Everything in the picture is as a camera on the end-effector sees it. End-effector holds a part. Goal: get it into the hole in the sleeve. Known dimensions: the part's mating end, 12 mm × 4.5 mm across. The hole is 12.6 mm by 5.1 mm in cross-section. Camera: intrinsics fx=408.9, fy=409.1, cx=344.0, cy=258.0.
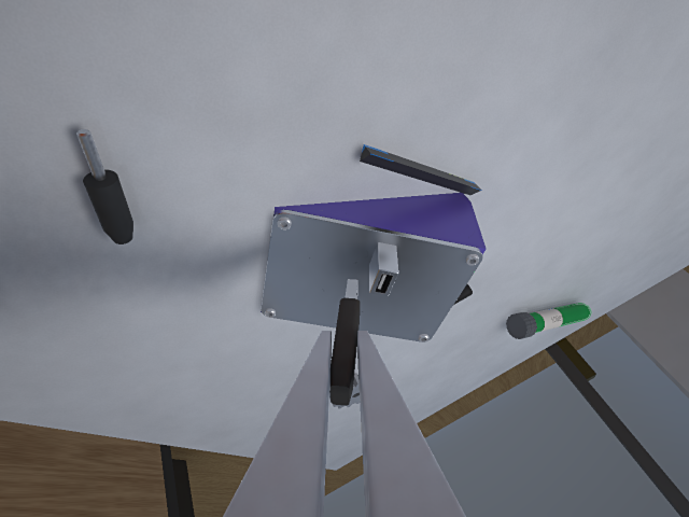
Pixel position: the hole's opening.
[383, 283]

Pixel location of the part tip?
[352, 288]

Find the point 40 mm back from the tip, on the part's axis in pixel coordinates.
[342, 371]

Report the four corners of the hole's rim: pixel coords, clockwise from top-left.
[382, 273], [393, 275], [385, 293], [374, 291]

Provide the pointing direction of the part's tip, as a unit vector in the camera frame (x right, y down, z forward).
[0.10, -0.68, 0.73]

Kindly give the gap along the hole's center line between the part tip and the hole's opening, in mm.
12 mm

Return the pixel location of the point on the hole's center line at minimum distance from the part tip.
[384, 303]

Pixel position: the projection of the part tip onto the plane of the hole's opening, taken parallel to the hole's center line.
[353, 268]

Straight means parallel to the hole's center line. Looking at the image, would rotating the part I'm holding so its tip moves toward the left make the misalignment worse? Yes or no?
No

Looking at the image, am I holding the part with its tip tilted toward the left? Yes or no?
No

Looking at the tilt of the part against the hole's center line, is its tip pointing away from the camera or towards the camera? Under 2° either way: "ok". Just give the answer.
ok

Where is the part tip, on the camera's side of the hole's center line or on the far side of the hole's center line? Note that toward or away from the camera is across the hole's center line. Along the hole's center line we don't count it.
Camera's side

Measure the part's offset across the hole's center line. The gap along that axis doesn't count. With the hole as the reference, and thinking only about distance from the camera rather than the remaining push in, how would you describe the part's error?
Closer to the camera than the target

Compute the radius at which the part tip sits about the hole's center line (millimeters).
17 mm
